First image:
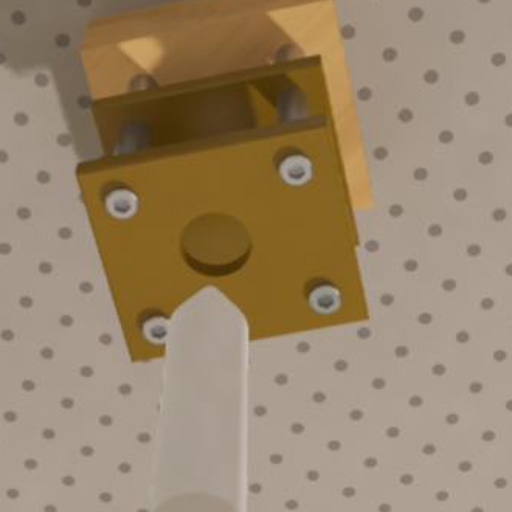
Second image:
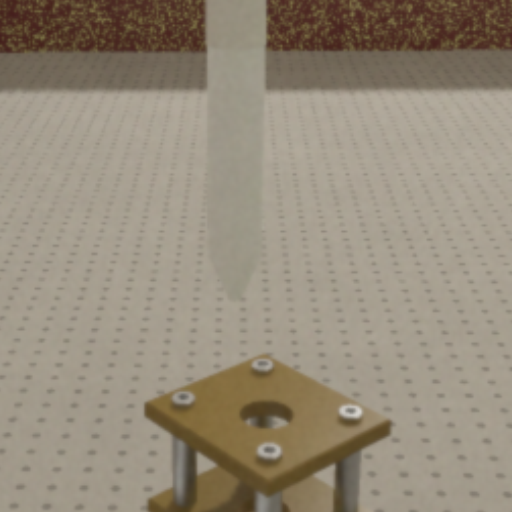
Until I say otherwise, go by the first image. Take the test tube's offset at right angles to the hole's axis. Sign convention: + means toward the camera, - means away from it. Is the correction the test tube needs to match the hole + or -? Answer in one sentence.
The correction is -.
